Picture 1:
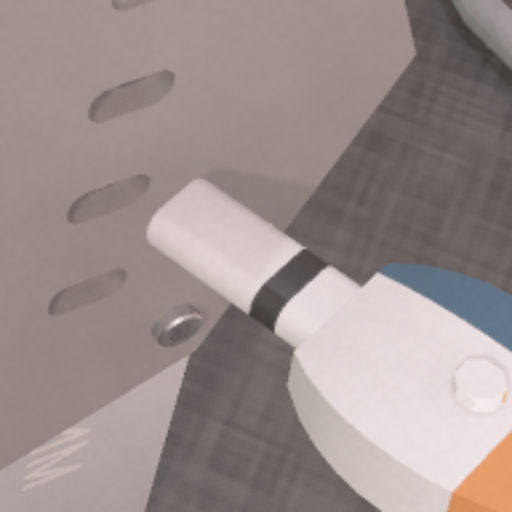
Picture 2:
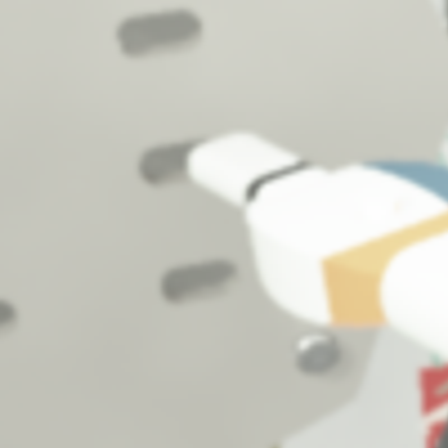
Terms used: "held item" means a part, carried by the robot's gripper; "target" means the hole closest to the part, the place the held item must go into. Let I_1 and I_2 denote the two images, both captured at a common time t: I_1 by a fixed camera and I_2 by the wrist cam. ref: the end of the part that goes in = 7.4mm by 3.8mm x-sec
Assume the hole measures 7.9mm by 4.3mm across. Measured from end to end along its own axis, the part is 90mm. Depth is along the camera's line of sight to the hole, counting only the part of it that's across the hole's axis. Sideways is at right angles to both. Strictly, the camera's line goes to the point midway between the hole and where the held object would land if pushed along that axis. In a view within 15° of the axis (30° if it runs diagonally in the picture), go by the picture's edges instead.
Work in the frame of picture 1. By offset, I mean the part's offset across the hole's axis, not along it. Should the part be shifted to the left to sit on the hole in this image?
Yes
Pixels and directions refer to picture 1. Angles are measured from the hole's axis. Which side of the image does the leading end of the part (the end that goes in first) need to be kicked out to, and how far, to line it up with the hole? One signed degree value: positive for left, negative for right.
-20°
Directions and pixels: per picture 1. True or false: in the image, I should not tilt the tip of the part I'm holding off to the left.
True
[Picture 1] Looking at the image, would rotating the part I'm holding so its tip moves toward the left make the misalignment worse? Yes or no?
Yes
